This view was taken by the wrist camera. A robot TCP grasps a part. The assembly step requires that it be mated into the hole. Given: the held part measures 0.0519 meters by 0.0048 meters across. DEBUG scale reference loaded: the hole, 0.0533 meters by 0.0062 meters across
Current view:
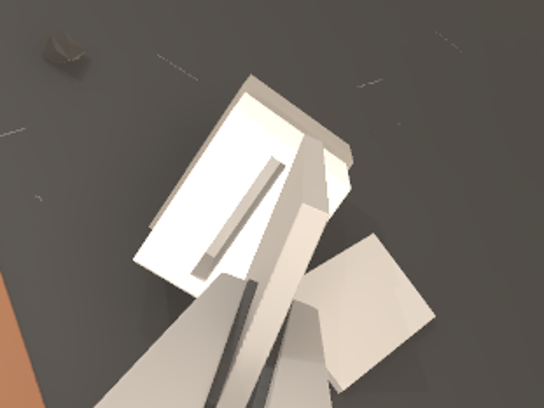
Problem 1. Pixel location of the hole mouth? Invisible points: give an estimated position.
[237, 221]

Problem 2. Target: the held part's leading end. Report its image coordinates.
[274, 231]

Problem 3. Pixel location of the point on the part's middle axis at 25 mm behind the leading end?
[269, 261]

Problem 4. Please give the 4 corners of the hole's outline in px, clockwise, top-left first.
[271, 155], [286, 166], [204, 283], [189, 274]

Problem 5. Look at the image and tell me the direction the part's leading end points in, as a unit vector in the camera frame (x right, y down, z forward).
[-0.15, -0.35, 0.92]

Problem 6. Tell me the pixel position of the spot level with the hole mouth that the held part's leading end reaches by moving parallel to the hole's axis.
[285, 167]

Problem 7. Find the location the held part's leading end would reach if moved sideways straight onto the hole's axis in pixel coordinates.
[209, 303]

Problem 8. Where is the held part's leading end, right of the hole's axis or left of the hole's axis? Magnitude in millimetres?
18.1 mm right

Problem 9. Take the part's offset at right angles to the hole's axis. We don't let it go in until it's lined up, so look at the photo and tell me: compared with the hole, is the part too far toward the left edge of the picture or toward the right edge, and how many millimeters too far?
Toward the right edge, 18.1 mm

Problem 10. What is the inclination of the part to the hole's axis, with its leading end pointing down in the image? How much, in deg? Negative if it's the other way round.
1

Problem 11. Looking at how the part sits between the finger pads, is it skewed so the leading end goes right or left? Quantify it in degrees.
1 degree left

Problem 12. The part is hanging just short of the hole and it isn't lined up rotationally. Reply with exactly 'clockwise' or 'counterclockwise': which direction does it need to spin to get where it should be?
clockwise

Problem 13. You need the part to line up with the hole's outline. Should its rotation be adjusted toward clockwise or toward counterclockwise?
It should be adjusted toward clockwise.

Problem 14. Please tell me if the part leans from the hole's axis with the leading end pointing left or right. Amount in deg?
0 degrees

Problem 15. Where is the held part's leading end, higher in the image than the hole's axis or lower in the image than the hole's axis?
Higher

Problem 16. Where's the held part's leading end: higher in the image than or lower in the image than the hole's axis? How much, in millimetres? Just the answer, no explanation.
18.9 mm higher

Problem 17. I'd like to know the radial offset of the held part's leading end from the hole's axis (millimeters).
26.2
